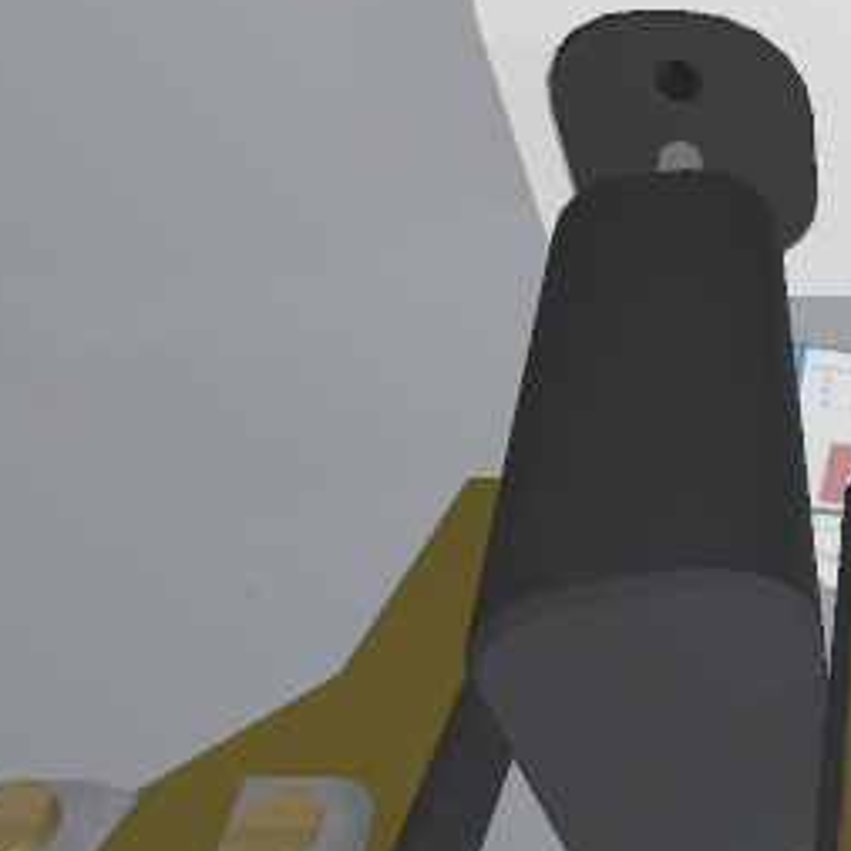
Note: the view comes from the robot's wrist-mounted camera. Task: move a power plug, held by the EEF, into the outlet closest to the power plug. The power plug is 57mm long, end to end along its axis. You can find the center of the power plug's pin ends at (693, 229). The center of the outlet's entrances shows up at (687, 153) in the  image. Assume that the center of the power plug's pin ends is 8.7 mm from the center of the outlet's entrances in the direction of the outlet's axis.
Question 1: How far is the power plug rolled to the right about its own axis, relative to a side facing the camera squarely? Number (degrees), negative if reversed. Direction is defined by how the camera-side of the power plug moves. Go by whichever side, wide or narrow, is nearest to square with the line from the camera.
-9

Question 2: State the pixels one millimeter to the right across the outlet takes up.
9.0

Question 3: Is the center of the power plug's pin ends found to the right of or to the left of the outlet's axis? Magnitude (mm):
right, 3 mm

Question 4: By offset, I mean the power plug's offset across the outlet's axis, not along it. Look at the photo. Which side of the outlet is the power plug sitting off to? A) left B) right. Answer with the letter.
B

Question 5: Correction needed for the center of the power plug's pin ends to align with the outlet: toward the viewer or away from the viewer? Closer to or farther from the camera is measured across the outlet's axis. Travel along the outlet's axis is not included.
toward

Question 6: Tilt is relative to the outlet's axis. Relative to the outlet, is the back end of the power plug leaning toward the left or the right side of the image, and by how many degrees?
Toward the right side, 8 degrees

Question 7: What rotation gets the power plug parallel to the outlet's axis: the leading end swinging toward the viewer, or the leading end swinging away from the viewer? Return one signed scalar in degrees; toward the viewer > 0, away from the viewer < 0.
8

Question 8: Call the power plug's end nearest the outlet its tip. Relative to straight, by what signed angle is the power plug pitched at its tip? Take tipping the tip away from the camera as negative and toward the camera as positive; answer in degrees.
-8°

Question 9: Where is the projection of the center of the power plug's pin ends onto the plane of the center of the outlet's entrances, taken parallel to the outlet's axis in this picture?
(707, 179)

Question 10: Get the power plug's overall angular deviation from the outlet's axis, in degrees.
11°
